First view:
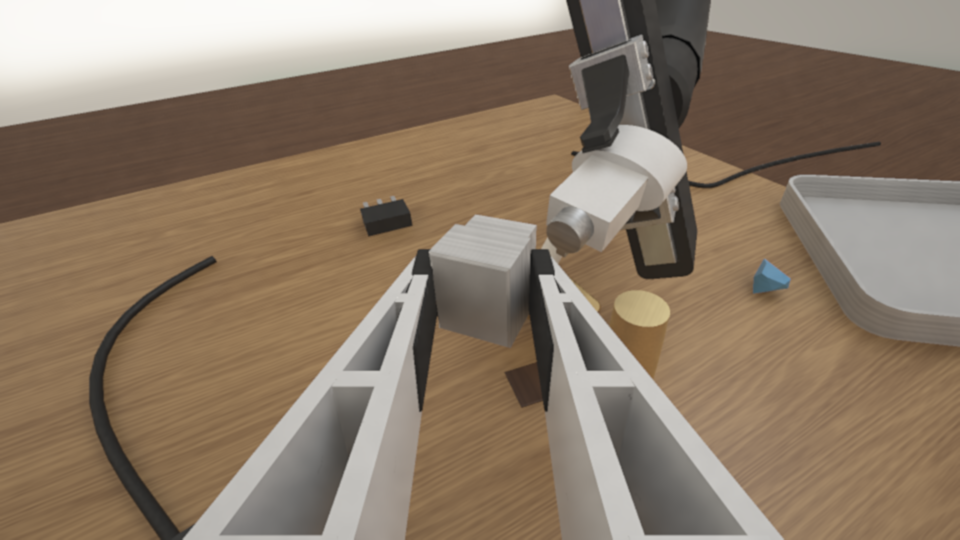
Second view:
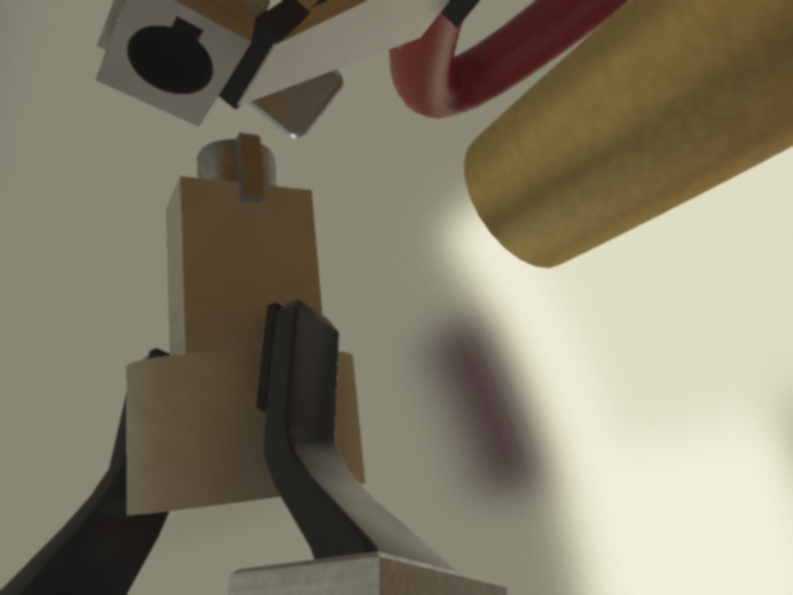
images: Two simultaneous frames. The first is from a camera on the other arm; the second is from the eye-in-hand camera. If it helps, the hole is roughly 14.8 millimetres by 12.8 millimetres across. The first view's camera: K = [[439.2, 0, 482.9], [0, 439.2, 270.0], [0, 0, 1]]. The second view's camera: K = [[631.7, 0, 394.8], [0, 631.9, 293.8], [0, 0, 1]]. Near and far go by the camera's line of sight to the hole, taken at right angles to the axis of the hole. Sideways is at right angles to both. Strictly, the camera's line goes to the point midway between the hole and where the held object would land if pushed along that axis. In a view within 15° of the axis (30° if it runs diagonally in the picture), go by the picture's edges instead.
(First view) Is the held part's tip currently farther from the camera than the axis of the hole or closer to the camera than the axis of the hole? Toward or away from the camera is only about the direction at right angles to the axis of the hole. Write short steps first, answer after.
Tip at (563, 237), hole at (505, 253)
Gap along the axis ≈ 12.7 mm
Pushed straight in, it lands at (550, 259)
Its miss has a component of 18.5 px closer to the camera
Scale that way ≈ 2.81 px/mm
Offset = 18.5 / 2.81 = 6.6 mm
Answer: Closer
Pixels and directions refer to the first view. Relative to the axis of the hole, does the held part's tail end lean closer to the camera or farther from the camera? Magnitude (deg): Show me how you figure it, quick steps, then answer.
Tip at (563, 237)
50 mm back along its center line: (636, 158)
If it were straight, that would be at (598, 174)
The difference has a component of 36.1 px closer to the camera
At about 2.66 px/mm, that's 36.1 / 2.66 = 13.6 mm
Its tail end leans asin(13.6 / 50) = 16° that way, so its tip points farther from the camera
Answer: 16° closer
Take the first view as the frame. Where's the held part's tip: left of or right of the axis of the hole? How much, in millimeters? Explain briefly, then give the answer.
Tip at (563, 237), hole at (505, 253)
Gap along the axis ≈ 12.7 mm
Pushed straight in, it lands at (550, 259)
Its miss has a component of 41.3 px right
Scale that way ≈ 3.54 px/mm
Offset = 41.3 / 3.54 = 11.7 mm
Answer: 11.7 mm right
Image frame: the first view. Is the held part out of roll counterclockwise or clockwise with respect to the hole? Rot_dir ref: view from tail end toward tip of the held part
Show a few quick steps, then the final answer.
Across its tip, its midline runs from (546, 229) to (580, 246)
Matched to the hole, that would run from (546, 231) to (580, 244)
So it's rolled about 9° counterclockwise
Answer: Counterclockwise
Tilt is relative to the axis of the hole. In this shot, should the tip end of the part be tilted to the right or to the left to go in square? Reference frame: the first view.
It should be tilted to the right.
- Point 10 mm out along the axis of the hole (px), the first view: (517, 236)
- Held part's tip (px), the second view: (236, 156)
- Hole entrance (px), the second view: (170, 61)
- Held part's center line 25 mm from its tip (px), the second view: (244, 304)
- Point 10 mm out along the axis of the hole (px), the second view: (159, 104)
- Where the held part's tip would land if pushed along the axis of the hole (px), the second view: (245, 102)
